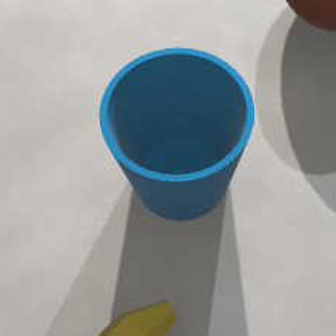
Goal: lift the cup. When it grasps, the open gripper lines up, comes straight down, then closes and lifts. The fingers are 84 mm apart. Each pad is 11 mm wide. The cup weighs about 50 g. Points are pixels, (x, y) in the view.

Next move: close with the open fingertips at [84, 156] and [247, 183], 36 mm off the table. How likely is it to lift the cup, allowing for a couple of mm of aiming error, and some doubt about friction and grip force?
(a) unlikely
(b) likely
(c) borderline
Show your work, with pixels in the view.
Way in: clear.
The fingers overlap it by 35 mm from their tips.
Width at the pads: 68 mm
Once gripped, the pads press on it about 20° from head-on.
Weight: about 50 g
Center of mass: [179, 149], 15 mm horizontally from the middle of where it's gripped
The pads can hold that.
Answer: b
